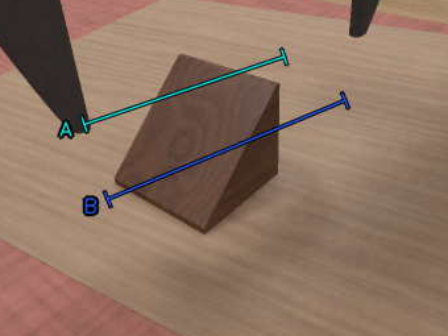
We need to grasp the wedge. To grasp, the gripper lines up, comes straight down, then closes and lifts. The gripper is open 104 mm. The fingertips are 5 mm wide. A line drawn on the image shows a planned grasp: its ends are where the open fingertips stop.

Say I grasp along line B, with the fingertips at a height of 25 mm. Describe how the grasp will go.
It slips out as the fingers close.
